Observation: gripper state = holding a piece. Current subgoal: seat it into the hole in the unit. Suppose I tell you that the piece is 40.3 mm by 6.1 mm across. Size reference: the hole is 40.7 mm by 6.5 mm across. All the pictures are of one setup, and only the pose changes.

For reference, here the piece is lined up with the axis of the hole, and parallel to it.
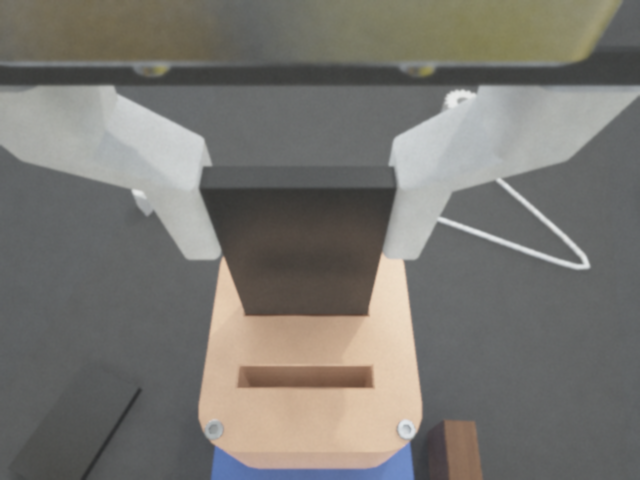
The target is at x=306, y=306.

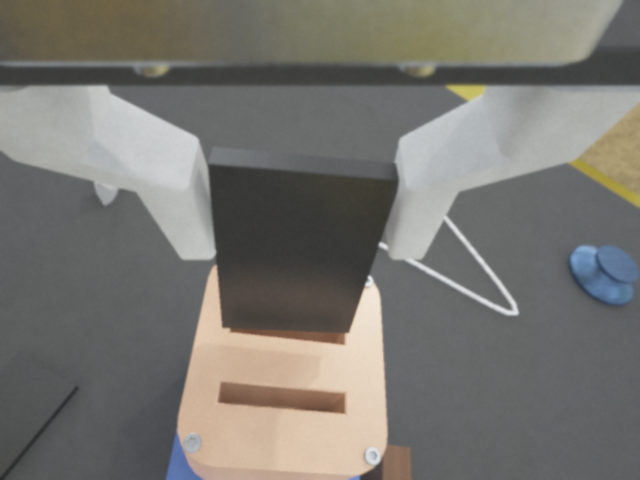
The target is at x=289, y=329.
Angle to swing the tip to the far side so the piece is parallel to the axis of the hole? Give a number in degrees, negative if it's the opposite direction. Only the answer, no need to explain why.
+7

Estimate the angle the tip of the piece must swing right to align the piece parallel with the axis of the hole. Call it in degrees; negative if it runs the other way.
-7

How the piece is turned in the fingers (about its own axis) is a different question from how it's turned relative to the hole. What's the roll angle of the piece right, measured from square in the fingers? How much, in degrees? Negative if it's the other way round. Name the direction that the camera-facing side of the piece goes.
+2

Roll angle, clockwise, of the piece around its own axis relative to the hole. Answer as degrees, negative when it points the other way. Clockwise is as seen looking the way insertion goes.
-2

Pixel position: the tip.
x=286, y=322

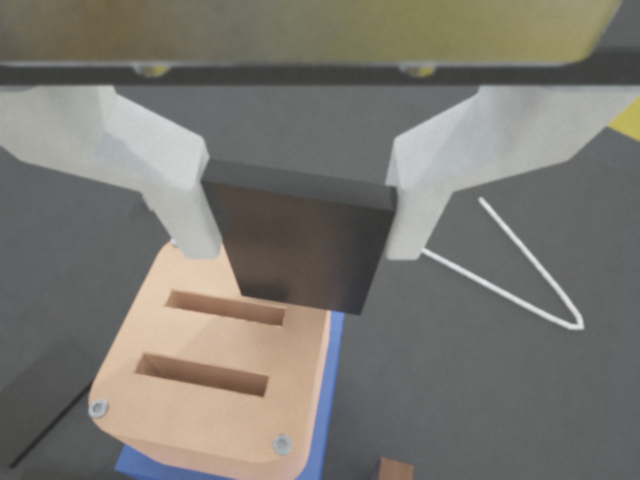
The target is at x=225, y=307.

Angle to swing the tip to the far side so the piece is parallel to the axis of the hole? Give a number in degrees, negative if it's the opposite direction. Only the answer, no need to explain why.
-8

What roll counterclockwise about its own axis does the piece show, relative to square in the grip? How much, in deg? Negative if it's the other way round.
-9

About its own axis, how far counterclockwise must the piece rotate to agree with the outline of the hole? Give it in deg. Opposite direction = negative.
-1

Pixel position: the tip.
x=302, y=297

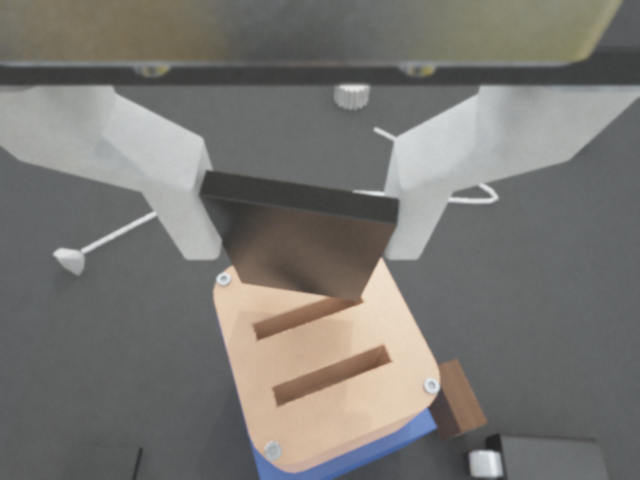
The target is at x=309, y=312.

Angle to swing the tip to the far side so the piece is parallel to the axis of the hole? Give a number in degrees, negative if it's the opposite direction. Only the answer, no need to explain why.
-10

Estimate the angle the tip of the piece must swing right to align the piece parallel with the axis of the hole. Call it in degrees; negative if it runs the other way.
+1

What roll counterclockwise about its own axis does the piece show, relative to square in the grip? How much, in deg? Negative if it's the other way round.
-8

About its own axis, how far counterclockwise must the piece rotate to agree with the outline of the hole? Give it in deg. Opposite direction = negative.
+29

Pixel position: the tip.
x=301, y=284

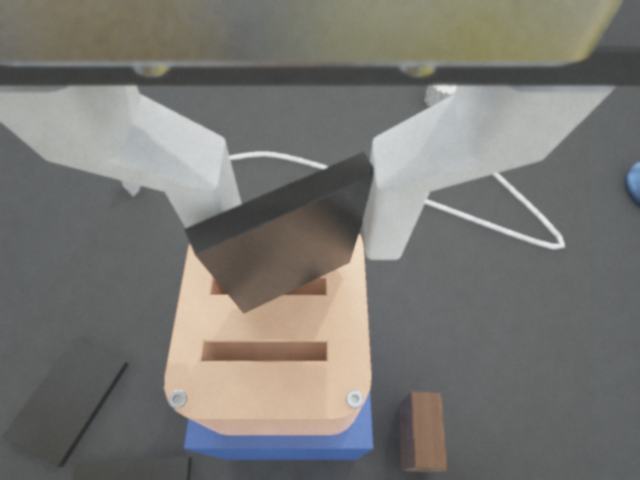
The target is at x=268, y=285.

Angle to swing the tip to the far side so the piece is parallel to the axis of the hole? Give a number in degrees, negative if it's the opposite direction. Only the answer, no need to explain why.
-10

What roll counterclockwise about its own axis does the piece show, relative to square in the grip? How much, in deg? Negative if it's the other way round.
+27

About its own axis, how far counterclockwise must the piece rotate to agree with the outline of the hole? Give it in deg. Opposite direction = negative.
-27

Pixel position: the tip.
x=294, y=280

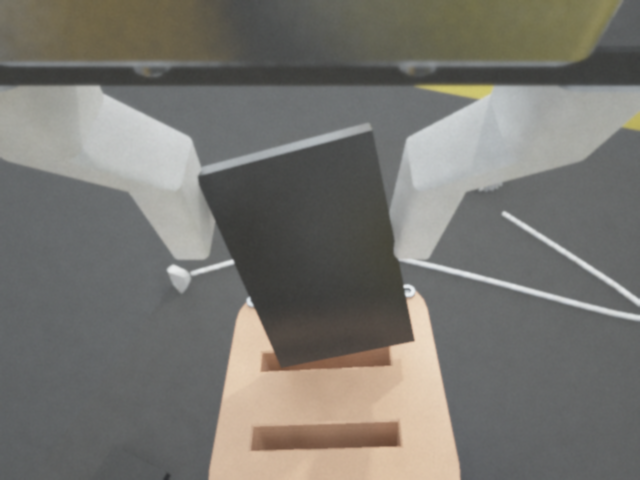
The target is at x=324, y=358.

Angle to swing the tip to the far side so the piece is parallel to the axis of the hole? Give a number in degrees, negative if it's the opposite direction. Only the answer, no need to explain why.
+15

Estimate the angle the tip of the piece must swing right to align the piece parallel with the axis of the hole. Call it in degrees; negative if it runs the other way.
-6

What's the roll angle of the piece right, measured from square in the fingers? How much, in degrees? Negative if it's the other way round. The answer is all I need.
+1

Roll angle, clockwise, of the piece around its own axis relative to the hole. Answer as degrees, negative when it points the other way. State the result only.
-4

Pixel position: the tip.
x=346, y=347

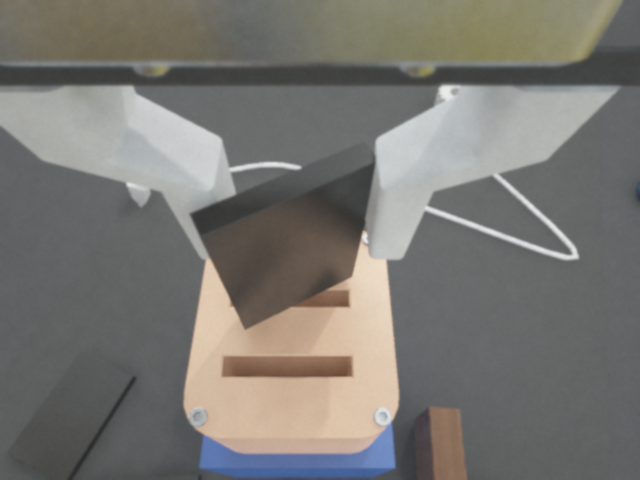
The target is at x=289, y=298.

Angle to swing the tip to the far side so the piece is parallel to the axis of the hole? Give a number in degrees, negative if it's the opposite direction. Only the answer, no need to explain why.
-4

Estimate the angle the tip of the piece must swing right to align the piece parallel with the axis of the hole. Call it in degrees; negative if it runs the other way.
+1

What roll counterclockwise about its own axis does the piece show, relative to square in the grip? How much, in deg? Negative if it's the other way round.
+28

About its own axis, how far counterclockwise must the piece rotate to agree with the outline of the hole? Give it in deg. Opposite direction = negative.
-28

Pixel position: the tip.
x=296, y=295

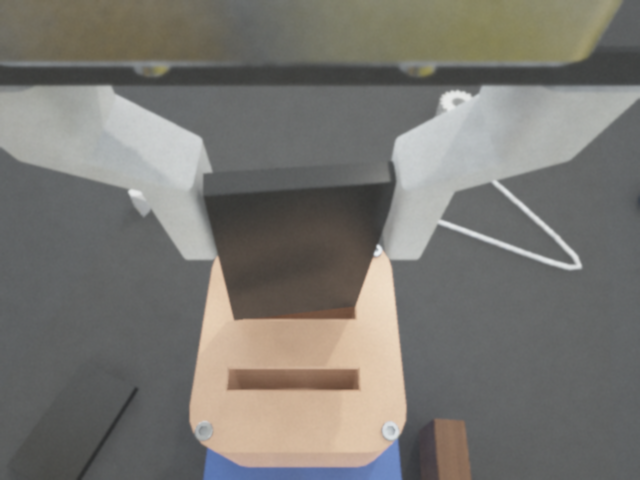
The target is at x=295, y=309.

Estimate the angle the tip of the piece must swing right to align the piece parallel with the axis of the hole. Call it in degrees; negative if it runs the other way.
+4

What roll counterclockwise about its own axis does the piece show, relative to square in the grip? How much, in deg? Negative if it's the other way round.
+9

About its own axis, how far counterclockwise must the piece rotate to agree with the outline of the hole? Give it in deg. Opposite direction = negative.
-9

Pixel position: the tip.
x=295, y=305
